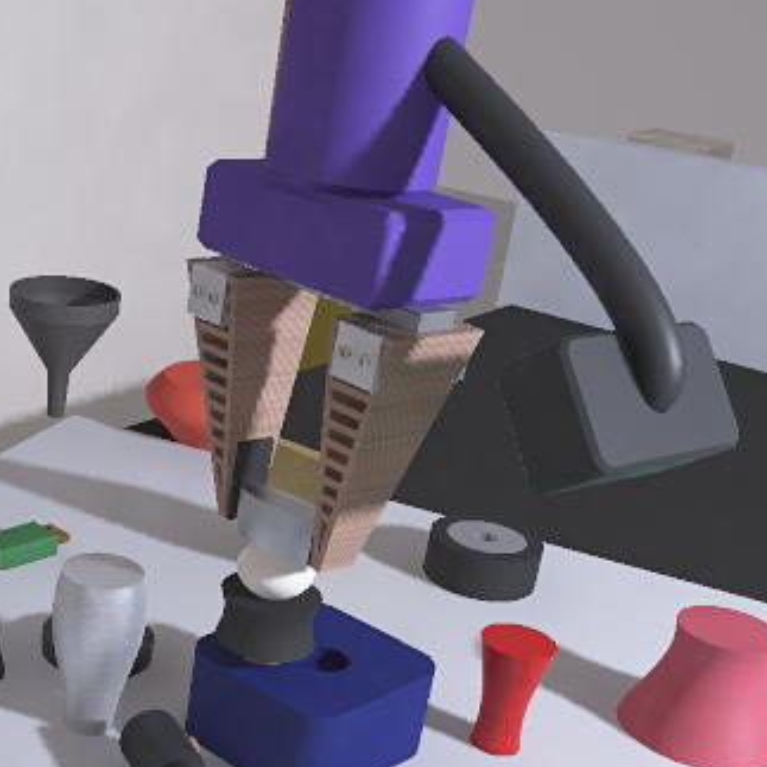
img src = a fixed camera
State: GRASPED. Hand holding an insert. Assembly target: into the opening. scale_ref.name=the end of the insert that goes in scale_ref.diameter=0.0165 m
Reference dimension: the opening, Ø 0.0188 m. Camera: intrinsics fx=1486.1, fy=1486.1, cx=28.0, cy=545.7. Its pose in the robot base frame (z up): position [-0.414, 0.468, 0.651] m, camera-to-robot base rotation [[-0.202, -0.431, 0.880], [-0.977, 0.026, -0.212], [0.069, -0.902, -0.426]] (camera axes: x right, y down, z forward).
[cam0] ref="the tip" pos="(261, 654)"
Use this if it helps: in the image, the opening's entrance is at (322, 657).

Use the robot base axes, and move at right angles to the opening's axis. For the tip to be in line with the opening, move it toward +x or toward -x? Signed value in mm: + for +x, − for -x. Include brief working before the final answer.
Move to the right ≈ 20.8 mm, along [-0.43, -0.90, 0.00]
Move further from the camera ≈ 9.7 mm, along [0.90, -0.43, 0.00]
x: 20.8 × -0.43 + 9.7 × 0.9 = -0.2 mm
Answer: -0.2
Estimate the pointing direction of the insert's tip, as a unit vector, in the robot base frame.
[0.00, 0.01, -1.00]
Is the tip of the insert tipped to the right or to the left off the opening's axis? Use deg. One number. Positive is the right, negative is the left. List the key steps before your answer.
Tip at (261, 654)
50 mm back along its center line: (282, 523)
If it were straight, that would be at (282, 523)
The difference has a component of 0.7 px to the right
At about 3.04 px/mm, that's 0.7 / 3.04 = 0.2 mm
Its upper end leans asin(0.2 / 50) = 0° that way
Answer: 0
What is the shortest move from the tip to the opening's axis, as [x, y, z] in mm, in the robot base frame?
[-0.1, -22.9, 0.0]
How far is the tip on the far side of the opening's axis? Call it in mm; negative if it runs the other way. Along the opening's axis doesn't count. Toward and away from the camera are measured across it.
-9.7
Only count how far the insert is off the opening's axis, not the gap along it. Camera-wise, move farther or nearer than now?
Farther
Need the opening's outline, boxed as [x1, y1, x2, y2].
[295, 644, 349, 671]
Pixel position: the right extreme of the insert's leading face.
(284, 658)
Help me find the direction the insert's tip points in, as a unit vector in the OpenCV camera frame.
[-0.07, 0.90, 0.42]
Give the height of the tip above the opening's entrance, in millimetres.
2.5
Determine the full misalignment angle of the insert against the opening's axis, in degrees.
0
